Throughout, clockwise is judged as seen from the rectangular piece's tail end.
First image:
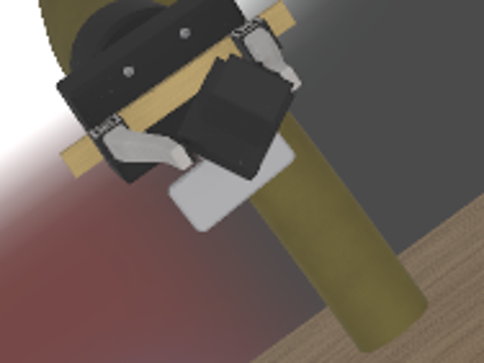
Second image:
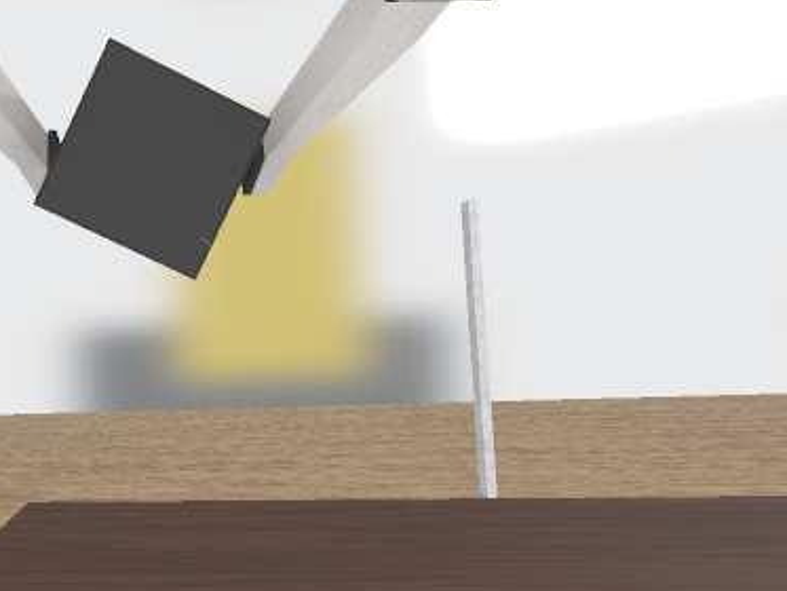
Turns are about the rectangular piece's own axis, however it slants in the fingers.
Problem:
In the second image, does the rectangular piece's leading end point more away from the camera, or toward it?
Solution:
away

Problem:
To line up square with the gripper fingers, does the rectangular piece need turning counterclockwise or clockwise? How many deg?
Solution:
counterclockwise, 27.9°
